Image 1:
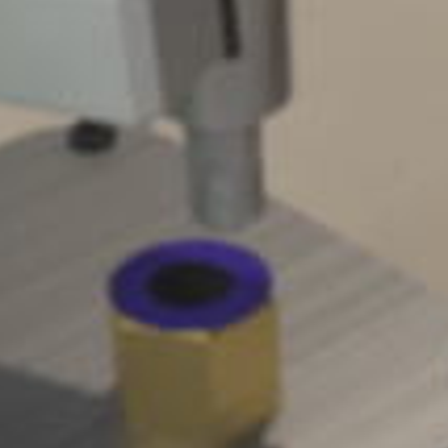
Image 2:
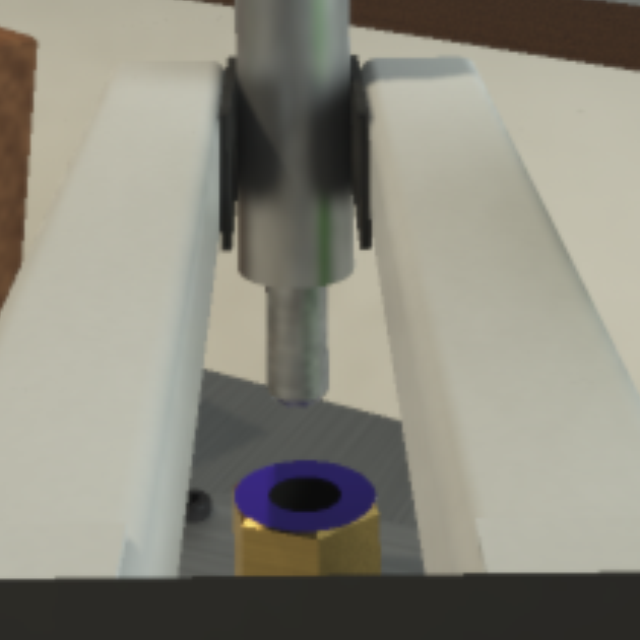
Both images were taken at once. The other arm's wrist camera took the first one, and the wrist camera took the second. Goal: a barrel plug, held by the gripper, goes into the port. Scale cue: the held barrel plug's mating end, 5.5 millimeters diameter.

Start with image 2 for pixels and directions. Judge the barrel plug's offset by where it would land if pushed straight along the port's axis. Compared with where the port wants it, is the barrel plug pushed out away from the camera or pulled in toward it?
Pushed out
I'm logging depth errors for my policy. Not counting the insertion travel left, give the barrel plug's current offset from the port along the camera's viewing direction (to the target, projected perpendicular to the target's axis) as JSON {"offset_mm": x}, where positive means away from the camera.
{"offset_mm": 3.2}
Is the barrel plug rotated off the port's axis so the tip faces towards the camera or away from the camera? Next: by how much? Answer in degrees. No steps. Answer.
0°
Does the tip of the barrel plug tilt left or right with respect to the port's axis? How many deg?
0°
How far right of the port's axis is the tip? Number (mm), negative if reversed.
-0.4
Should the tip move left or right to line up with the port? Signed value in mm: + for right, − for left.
0.4
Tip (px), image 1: (227, 218)
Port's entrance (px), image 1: (190, 284)
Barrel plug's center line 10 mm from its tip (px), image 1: (220, 101)
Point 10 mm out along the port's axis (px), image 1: (182, 172)
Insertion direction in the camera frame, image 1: [-0.03, 0.82, 0.57]
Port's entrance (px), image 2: (304, 494)
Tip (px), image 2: (298, 397)
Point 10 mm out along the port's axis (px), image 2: (302, 371)
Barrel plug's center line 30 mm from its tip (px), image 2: (292, 49)
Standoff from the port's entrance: 6.6 mm
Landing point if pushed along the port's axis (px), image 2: (299, 476)
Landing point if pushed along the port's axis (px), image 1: (232, 291)
